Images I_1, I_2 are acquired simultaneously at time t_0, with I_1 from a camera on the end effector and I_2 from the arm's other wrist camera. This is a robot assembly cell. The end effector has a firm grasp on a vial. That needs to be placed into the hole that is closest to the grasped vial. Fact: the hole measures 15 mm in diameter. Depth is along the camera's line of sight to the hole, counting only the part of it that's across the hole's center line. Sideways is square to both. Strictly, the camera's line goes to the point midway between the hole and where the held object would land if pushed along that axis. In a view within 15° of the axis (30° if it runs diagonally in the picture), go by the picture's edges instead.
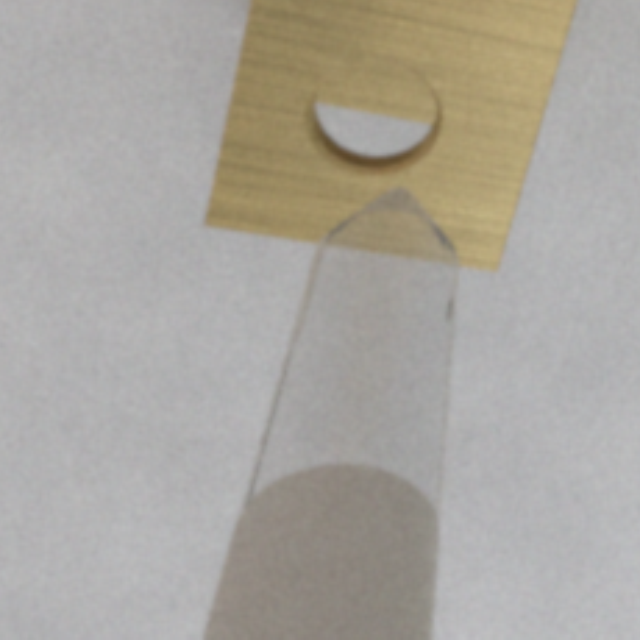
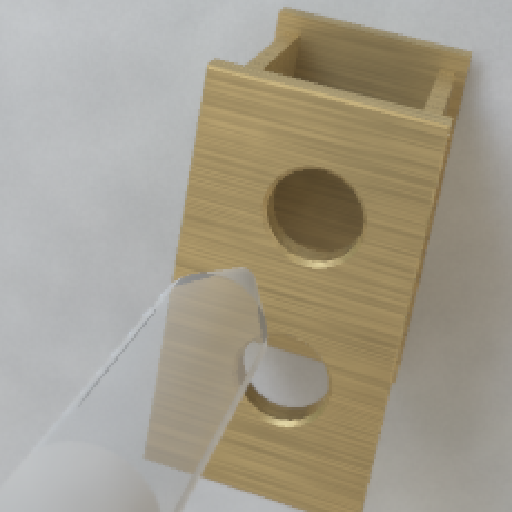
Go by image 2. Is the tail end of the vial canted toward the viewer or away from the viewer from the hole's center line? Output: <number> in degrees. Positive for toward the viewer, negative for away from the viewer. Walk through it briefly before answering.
If it were straight, the vial would be seen about 34° from end-on
It's seen about 31° from end-on
Its tail end leans 34 - 31 = 3° toward the viewer, so its leading end points away from the viewer
Answer: 3

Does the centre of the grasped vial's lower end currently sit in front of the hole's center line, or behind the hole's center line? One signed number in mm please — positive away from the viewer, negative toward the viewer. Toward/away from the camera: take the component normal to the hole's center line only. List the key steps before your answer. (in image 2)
Image 2: leading end at [242, 280], hole at [313, 217]
Image 1: leading end at [398, 201], hole at [374, 117]
Let g be the gap along the axis, d the offset away from image 2's camera, and s the offset to the right in image 2
s ≈ -3.9 mm
In image 2 it looks 11.4 mm out along the axis: 0.47 g + 0.88 d + 0.03 s = 11.4
In image 1 it looks 8.2 mm out along the axis: 0.45 g - 0.84 d - 0.29 s = 8.2
Solving: g = 20.1 mm, d = 2.4 mm
Answer: 2.4

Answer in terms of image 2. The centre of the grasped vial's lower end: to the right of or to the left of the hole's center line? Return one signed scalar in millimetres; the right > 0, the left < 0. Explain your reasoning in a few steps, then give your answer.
Leading end at [242, 280], hole at [313, 217]
Gap along the axis ≈ 20.0 mm
Pushed straight in, it lands at [284, 215]
Its miss has a component of 26.1 px to the left
Scale that way ≈ 6.65 px/mm
Offset = 26.1 / 6.65 = 3.9 mm
Answer: -3.9
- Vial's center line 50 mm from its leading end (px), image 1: [323, 623]
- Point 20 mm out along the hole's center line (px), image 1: [354, 201]
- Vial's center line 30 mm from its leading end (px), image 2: [150, 419]
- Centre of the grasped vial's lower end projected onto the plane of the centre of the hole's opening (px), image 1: [412, 117]

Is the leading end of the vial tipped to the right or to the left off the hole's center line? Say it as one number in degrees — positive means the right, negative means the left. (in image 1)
0

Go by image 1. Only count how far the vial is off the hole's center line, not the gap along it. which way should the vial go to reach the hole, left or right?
left

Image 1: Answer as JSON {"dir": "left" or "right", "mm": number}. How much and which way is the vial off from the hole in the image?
{"dir": "right", "mm": 4.5}
